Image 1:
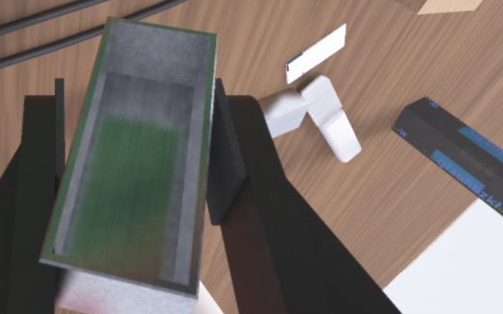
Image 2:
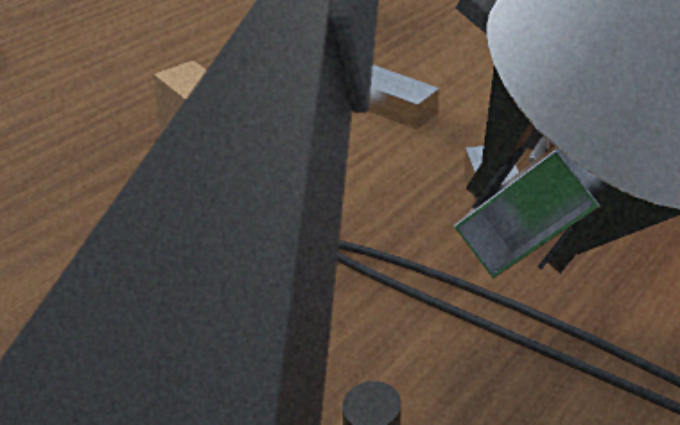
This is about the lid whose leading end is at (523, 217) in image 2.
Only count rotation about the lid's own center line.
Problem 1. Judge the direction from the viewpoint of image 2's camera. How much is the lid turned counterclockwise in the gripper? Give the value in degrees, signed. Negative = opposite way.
-14

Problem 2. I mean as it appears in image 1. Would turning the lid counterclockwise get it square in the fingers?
yes

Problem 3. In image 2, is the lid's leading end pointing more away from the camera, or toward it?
toward

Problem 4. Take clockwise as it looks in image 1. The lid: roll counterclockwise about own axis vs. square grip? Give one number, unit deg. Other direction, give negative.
-14
